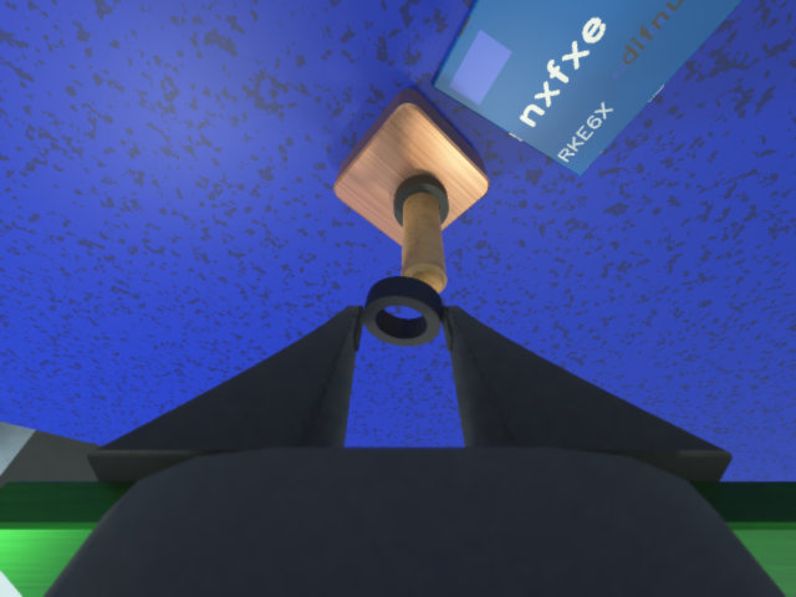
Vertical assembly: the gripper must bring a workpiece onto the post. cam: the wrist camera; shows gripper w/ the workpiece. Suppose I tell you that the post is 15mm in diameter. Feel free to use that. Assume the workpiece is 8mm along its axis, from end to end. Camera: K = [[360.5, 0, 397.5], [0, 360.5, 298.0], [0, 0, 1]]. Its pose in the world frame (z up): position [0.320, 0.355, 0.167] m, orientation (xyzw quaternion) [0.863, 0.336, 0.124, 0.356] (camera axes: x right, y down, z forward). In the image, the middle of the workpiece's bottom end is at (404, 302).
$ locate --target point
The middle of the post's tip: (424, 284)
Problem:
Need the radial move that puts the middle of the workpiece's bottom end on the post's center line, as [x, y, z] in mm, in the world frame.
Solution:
[4.5, 4.2, 0.0]

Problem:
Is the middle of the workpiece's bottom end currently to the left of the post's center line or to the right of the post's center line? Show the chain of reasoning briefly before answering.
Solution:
Leading end at (404, 302), post at (424, 284)
Gap along the axis ≈ 8.3 mm
Pushed straight on, it lands at (405, 284)
Its miss has a component of 19.1 px left
Scale that way ≈ 3.08 px/mm
Offset = 19.1 / 3.08 = 6.2 mm
Final answer: Left

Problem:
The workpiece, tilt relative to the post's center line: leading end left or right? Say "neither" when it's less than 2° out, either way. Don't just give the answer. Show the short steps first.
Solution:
Leading end at (404, 302)
10 mm back along its center line: (400, 328)
If it were straight, that would be at (404, 327)
The difference has a component of 4.2 px left
At about 3.45 px/mm, that's 4.2 / 3.45 = 1.2 mm
Its rear end leans asin(1.2 / 10) = 7° that way, so its leading end points right
Final answer: Right

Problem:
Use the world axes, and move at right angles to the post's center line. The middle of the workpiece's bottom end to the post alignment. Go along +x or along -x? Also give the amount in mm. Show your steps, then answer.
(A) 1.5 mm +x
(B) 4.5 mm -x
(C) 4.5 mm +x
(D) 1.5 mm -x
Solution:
Move right ≈ 6.2 mm, along [0.72, 0.70, 0.00]
Move to the far side ≈ 0.1 mm, along [0.70, -0.72, 0.00]
x: 6.2 × 0.72 + 0.1 × 0.7 = 4.5 mm
Final answer: C

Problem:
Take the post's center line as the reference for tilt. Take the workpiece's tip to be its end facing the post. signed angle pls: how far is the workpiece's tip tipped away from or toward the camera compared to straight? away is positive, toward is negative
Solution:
-3°

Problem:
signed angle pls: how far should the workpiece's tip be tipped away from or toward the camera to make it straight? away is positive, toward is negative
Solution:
+3°

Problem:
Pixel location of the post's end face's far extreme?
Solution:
(423, 297)

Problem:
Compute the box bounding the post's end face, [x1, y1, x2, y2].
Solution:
[406, 270, 442, 297]

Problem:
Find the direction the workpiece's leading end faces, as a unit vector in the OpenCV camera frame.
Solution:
[0.14, -0.73, 0.67]

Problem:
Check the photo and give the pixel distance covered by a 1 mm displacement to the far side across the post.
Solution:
2.3
